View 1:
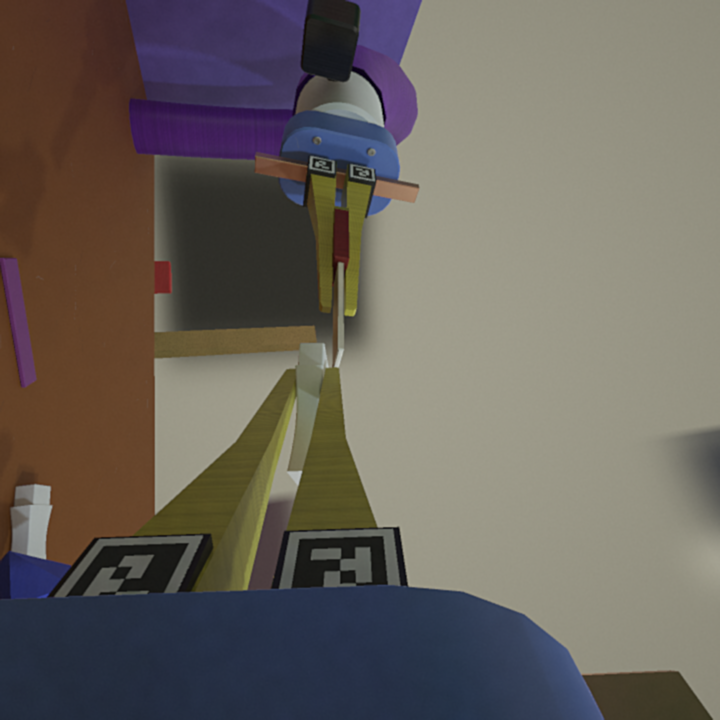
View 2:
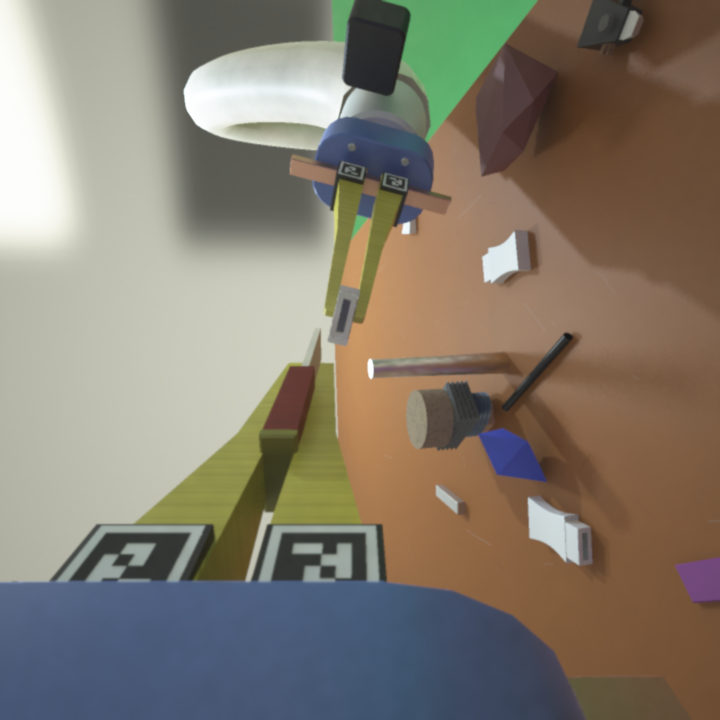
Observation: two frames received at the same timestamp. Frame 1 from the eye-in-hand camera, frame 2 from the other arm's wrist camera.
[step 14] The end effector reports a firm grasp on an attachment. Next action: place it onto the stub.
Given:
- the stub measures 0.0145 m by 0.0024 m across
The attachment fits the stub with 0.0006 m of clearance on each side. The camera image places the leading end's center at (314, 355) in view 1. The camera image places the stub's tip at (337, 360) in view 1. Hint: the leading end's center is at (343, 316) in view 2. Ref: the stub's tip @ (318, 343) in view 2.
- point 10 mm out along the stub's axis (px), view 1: (337, 379)
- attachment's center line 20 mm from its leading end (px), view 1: (312, 404)
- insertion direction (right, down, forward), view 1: [-0.03, -0.77, 0.64]
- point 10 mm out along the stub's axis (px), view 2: (320, 337)
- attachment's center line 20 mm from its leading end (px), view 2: (343, 315)
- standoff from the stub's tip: 7.5 mm
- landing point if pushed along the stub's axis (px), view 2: (342, 320)
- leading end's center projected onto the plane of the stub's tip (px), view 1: (315, 340)

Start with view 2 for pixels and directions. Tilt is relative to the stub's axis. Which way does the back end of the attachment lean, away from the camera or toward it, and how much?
Away from the camera, 12 degrees.

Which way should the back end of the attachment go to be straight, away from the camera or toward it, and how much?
Toward the camera, 12 degrees.

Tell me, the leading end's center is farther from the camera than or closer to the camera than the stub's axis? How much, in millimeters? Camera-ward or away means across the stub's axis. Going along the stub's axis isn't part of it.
12.9 mm closer

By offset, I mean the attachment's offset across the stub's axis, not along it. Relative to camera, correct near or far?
Far

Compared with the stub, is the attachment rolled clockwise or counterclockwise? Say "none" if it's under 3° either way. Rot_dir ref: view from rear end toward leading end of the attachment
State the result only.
counterclockwise

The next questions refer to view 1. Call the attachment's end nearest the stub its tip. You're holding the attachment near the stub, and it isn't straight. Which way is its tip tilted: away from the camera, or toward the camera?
toward

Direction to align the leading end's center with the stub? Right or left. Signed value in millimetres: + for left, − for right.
-9.4

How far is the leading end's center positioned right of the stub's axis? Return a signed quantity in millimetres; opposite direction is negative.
-9.4
